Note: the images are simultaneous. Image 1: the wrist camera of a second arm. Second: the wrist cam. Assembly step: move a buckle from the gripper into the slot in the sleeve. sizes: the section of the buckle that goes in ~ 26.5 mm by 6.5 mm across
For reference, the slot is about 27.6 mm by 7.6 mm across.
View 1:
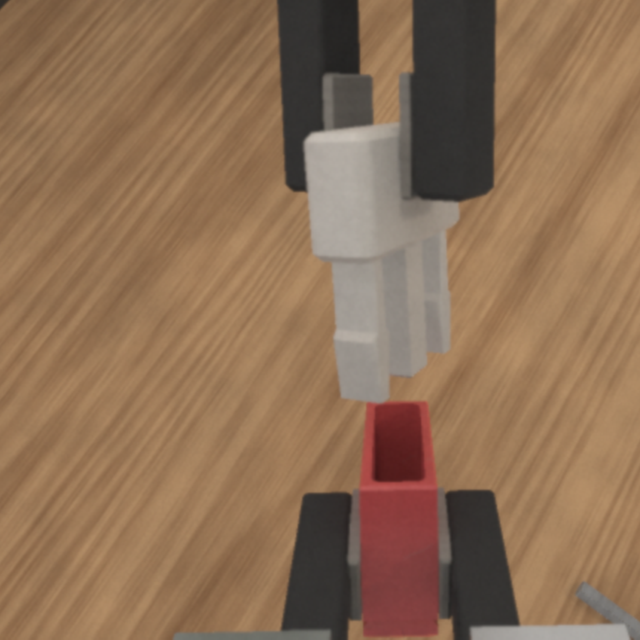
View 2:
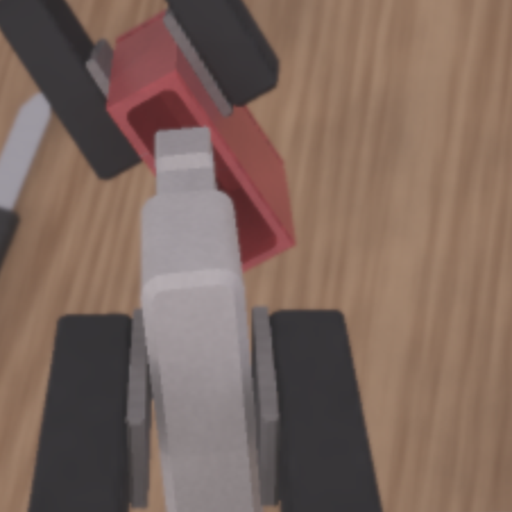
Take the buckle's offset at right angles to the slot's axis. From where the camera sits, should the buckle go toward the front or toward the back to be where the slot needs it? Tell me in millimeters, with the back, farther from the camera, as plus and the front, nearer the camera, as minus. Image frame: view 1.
+2.5 mm
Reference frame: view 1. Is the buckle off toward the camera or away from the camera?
toward the camera
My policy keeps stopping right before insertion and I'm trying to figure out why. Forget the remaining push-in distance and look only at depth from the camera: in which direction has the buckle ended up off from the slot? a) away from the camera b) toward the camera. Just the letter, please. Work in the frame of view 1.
b
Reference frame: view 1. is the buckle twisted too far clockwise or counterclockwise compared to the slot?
clockwise
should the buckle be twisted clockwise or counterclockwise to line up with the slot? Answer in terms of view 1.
counterclockwise
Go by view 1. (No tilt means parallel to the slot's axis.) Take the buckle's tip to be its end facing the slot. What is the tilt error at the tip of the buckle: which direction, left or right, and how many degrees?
Right, 2°
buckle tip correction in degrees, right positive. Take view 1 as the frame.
-2
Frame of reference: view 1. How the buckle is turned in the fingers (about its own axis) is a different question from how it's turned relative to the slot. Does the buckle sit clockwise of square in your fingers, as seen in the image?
No
